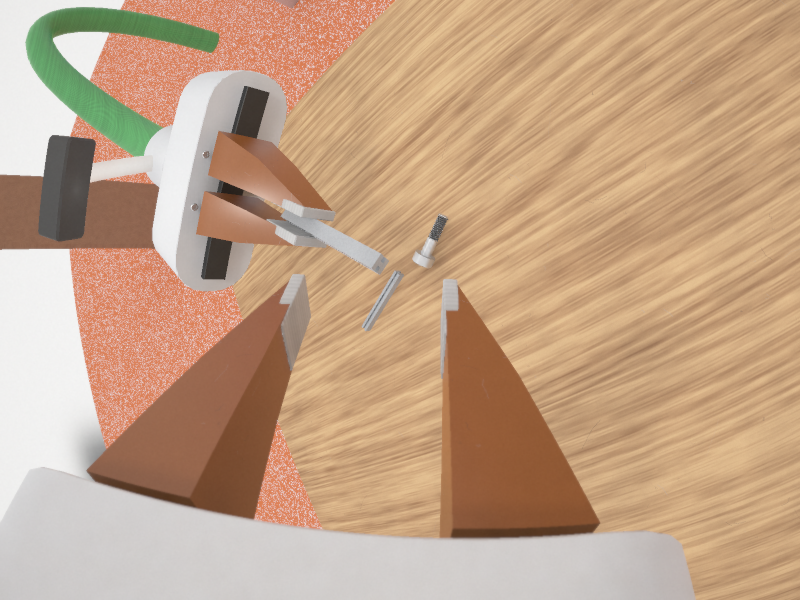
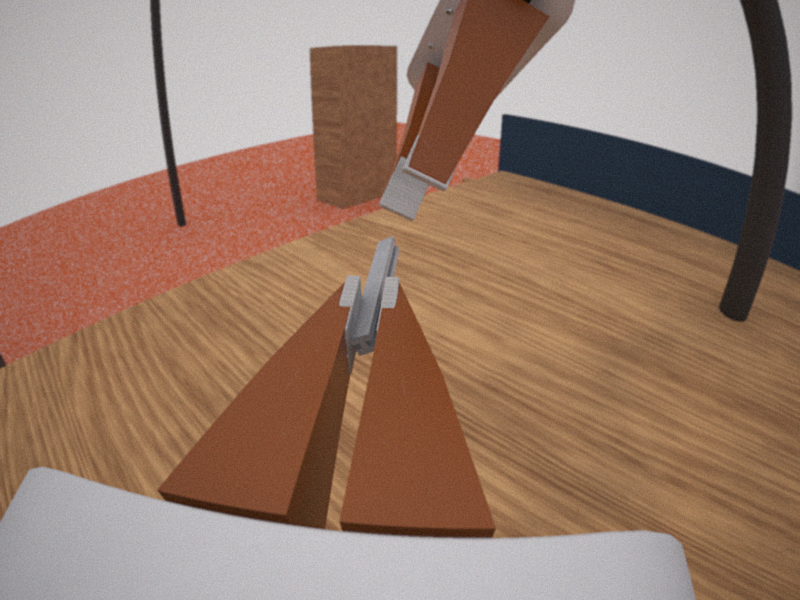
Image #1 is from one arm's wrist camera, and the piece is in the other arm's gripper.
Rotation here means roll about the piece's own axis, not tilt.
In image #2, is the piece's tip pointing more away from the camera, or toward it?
Away
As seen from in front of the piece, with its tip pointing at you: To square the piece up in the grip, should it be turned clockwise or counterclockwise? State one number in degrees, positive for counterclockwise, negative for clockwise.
+25
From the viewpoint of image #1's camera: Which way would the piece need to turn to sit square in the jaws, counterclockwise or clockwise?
Counterclockwise
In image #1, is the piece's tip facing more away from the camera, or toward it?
Toward
